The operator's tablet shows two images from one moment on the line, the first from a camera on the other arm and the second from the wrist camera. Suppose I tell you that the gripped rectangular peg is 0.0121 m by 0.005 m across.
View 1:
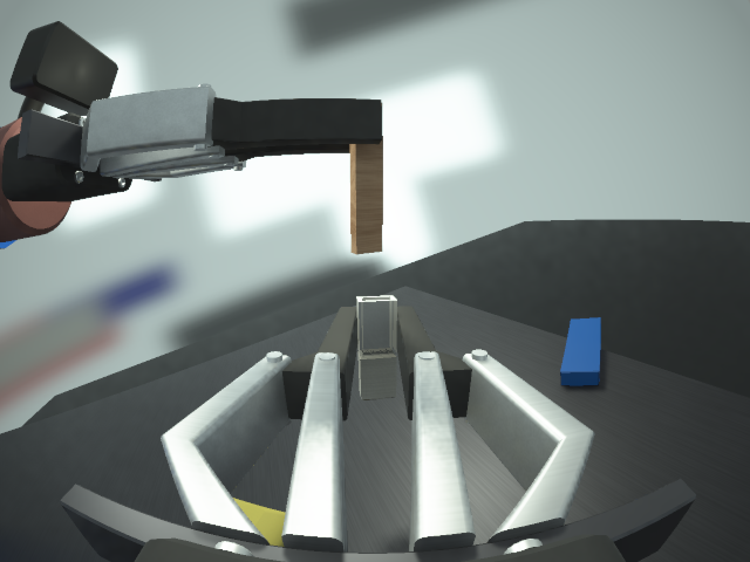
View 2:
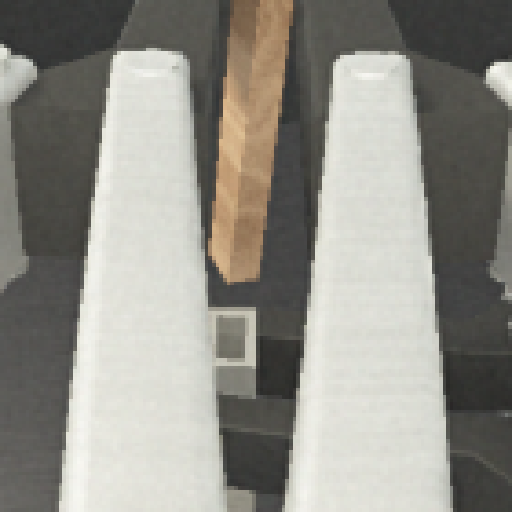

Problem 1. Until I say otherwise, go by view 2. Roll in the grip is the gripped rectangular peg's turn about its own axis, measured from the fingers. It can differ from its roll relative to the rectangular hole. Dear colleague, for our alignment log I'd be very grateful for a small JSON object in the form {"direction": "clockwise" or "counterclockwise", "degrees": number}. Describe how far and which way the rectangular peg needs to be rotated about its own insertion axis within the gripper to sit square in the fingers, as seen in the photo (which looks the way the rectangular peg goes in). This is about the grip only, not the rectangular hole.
{"direction": "clockwise", "degrees": 22}
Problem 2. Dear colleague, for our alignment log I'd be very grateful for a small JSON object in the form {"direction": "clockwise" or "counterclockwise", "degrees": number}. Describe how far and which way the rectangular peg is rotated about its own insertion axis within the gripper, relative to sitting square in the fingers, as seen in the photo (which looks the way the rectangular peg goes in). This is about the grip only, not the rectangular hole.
{"direction": "counterclockwise", "degrees": 22}
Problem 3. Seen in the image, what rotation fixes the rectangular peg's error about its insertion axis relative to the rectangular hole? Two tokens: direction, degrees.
clockwise 22
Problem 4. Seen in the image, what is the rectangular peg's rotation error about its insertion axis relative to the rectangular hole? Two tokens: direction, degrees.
anticlockwise 22
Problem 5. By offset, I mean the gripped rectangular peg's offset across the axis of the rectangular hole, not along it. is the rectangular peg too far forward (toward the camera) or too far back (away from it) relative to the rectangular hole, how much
too far forward, 4 mm
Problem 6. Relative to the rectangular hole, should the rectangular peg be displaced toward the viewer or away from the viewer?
Away from the viewer
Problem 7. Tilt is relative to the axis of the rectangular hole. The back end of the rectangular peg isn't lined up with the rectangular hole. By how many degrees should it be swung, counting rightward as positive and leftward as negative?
-5°
